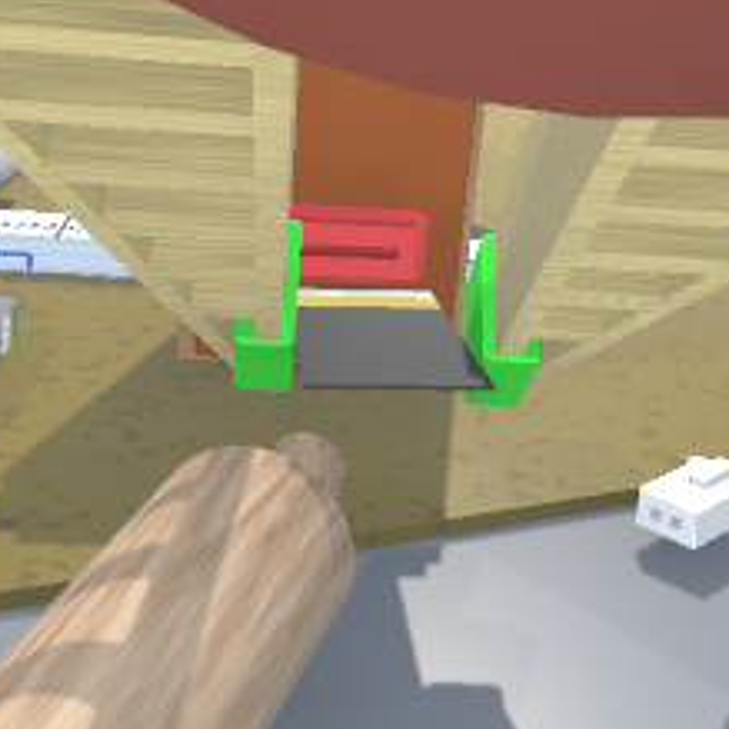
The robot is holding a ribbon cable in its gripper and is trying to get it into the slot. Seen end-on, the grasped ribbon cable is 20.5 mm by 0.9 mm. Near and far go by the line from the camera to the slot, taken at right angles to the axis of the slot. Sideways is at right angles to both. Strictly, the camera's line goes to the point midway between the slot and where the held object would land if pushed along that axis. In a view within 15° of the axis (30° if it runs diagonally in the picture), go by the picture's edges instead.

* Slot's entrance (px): (333, 252)
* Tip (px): (357, 292)
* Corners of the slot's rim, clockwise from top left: (267, 244), (398, 249), (397, 260), (267, 254)
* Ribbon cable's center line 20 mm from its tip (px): (374, 329)
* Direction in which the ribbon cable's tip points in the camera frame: [-0.08, -0.22, 0.97]
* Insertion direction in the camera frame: [-0.11, -0.28, 0.95]
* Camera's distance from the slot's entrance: 20.2 cm
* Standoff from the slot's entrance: 28.9 mm
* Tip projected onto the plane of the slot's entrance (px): (334, 240)
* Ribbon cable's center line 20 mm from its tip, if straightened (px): (377, 339)
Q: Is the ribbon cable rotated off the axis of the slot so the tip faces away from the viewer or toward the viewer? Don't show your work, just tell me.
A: Away
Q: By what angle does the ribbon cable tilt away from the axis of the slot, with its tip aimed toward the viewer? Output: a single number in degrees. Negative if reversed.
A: -4
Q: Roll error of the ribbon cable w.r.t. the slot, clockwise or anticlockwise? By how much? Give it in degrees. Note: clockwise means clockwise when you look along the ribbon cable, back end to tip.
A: 2° anticlockwise
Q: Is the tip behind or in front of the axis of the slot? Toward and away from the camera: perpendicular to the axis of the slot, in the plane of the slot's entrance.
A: In front
